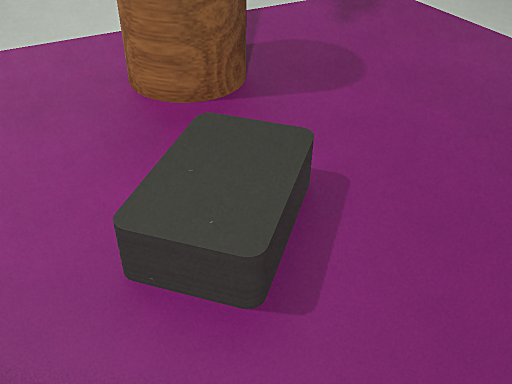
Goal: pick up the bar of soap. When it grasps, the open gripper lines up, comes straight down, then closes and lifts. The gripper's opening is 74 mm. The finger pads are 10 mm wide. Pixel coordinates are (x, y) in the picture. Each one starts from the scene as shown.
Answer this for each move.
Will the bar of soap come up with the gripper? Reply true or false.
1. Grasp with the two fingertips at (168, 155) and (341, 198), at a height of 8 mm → true
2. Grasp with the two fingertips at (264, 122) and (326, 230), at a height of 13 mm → false
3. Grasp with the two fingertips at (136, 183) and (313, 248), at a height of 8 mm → true
